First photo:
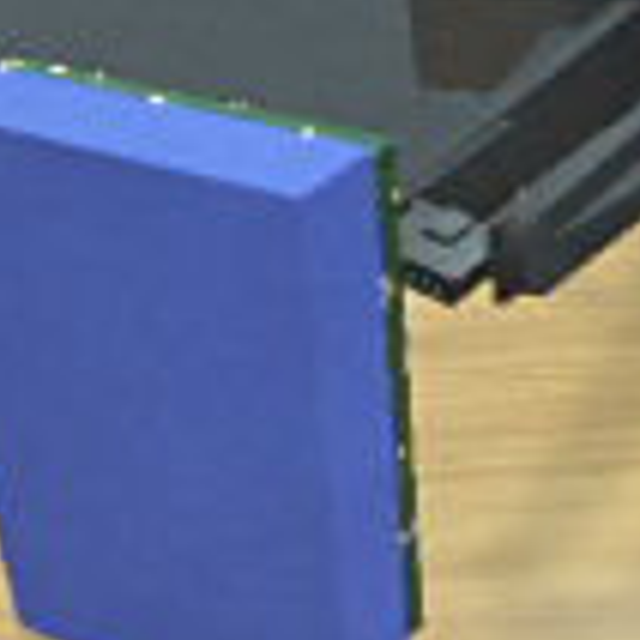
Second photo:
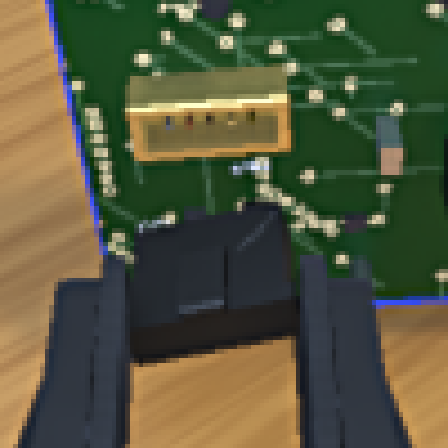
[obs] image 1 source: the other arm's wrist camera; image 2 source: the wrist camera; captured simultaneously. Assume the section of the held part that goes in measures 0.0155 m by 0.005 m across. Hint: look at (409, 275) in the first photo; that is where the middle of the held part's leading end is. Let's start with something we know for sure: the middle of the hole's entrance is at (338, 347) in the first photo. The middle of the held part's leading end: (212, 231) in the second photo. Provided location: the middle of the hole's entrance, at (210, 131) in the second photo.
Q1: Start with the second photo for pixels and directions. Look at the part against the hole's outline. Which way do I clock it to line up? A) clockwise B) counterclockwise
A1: A
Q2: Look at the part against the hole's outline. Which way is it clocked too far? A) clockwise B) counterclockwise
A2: B
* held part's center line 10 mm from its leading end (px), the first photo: (445, 246)
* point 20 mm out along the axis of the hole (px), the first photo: (415, 286)
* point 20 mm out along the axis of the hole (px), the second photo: (210, 249)
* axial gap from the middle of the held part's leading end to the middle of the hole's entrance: 19 mm
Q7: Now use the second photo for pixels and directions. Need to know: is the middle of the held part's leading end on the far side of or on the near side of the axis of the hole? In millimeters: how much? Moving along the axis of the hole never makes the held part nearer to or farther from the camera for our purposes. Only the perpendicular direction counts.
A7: 2 mm to the near side
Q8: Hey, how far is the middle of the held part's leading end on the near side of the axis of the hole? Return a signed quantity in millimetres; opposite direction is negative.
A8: 2
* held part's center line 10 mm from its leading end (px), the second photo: (213, 301)
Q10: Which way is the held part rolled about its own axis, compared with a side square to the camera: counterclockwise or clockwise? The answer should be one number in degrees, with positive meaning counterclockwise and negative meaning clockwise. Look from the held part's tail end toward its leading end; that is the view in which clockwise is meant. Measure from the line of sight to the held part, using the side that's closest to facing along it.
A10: 16
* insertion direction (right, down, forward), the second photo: [-0.01, -0.76, 0.65]
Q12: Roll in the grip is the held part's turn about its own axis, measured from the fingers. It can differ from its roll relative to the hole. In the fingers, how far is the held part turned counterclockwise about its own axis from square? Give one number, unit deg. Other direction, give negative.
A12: 16
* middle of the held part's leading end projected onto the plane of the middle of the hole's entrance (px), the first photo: (334, 333)
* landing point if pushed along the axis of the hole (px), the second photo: (212, 117)
